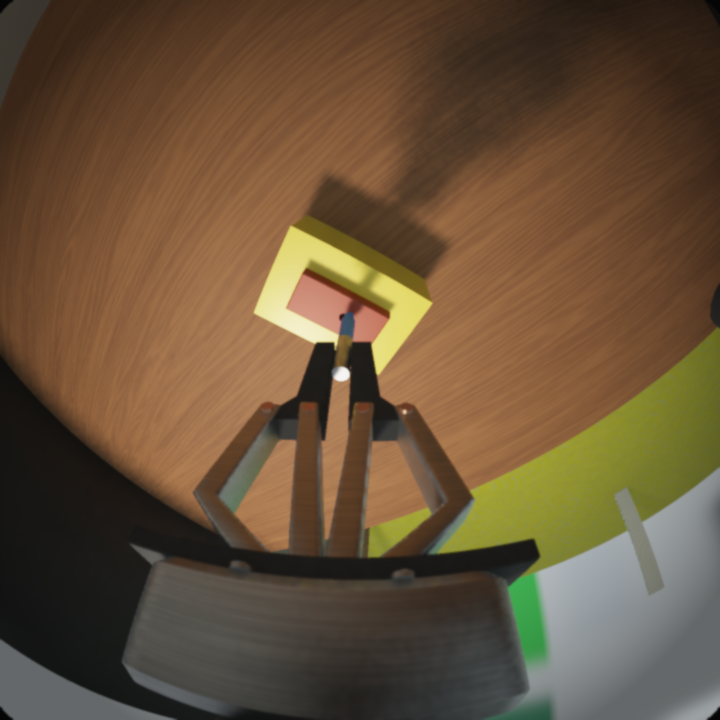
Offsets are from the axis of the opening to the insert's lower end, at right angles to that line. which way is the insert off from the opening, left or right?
right
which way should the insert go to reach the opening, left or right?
left
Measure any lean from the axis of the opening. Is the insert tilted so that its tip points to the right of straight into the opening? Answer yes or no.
no
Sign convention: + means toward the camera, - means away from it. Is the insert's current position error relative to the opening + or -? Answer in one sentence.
The error is +.
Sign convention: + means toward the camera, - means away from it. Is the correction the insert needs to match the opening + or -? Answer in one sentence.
The correction is -.
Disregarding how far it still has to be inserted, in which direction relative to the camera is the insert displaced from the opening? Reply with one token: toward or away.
toward
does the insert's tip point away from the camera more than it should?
yes
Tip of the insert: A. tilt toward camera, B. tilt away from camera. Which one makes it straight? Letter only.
A
